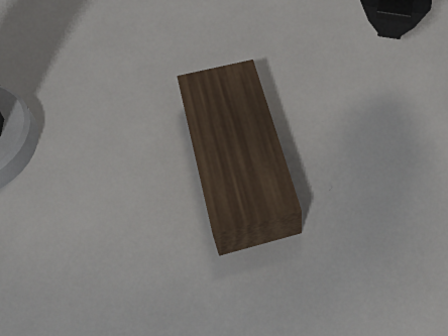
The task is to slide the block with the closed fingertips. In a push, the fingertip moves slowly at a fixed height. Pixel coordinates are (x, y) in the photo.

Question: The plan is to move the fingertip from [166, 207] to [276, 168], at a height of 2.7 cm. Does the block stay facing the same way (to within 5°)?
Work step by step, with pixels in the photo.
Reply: In the photo, it goes mostly right.
The center of mass is at [237, 151]. Projected to the push's height, it's at [235, 144].
The push's line passes below the center of mass.
Pushing right, below the center of mass, turns it counterclockwise.
Answer: No
